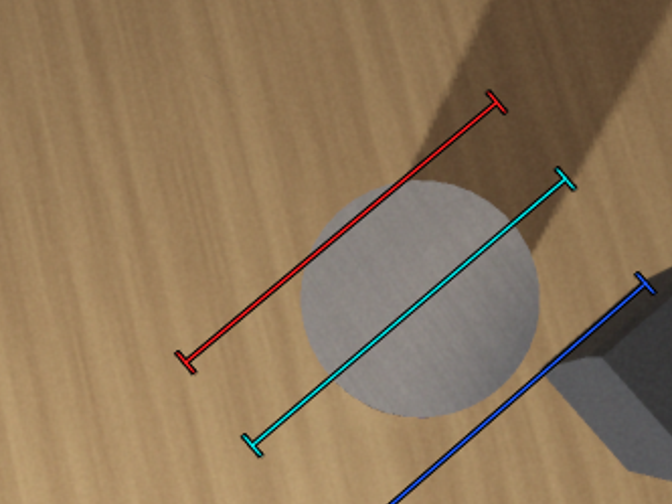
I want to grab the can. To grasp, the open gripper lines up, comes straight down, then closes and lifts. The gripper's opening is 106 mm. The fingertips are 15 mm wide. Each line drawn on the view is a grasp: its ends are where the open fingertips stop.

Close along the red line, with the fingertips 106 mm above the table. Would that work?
No.
